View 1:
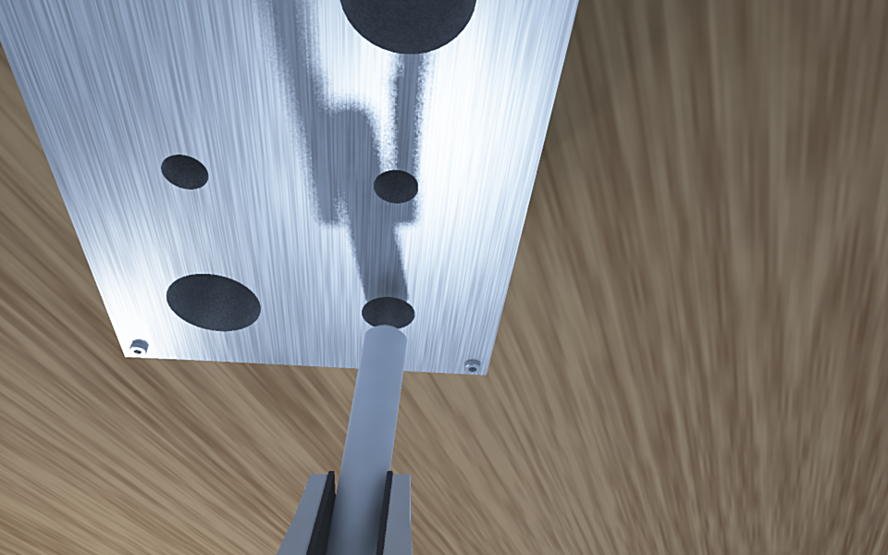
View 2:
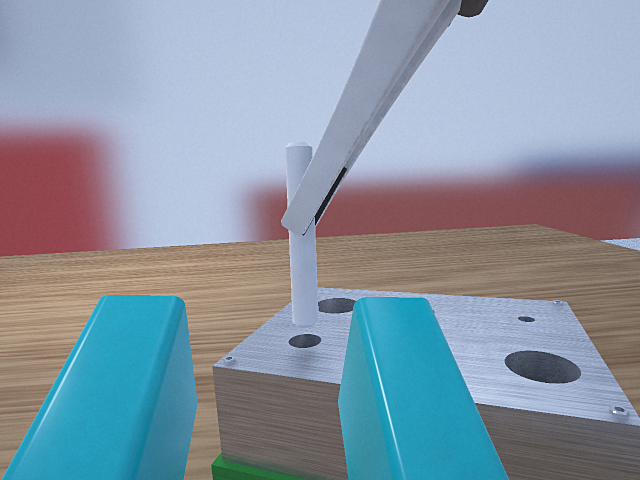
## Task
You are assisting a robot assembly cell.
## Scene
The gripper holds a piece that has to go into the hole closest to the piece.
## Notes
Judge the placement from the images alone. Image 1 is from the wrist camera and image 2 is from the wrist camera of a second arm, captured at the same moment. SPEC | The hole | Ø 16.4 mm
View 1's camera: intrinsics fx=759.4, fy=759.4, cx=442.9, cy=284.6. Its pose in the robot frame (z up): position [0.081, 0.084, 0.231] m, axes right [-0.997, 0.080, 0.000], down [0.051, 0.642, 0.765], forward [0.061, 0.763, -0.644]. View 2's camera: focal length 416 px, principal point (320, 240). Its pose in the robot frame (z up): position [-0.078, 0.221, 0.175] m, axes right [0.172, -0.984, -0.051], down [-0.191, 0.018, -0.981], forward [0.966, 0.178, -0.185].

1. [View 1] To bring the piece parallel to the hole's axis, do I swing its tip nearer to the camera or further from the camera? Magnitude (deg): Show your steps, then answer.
If it were straight, the piece would be seen about 54° from end-on
It's seen about 55° from end-on
Its back end leans 55 - 54 = 1° further from the camera, so its tip points nearer to the camera
Answer: further, 1 degree
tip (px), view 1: (386, 333)
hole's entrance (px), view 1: (388, 313)
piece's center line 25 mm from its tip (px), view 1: (375, 406)
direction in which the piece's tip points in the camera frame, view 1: [0.08, -0.77, 0.64]
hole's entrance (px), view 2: (305, 340)
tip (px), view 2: (305, 325)
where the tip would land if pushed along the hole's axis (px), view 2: (306, 340)
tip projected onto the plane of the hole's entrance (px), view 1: (387, 311)

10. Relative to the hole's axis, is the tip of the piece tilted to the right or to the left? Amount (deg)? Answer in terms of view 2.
left, 1 degree
